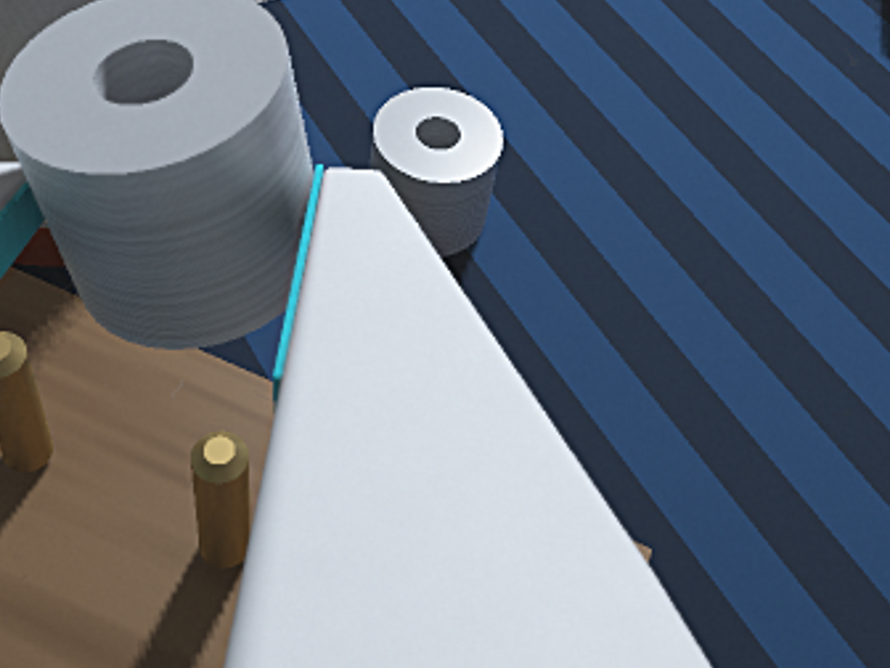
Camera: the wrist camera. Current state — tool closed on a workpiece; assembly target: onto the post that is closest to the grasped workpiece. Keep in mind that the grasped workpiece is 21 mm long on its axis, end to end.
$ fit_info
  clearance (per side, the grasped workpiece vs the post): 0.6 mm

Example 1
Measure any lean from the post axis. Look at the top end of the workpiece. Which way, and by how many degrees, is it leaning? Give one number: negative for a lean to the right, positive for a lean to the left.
+10°
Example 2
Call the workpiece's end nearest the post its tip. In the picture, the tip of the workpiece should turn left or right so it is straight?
left
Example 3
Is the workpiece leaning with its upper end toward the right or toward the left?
Its upper end is leaning toward the left.
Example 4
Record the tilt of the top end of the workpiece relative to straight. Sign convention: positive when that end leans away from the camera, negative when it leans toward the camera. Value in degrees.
6°
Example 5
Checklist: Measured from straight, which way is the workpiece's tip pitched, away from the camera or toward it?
The tip is pitched 6° toward the camera.
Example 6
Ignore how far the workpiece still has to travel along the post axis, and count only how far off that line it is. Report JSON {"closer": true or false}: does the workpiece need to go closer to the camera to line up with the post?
{"closer": false}
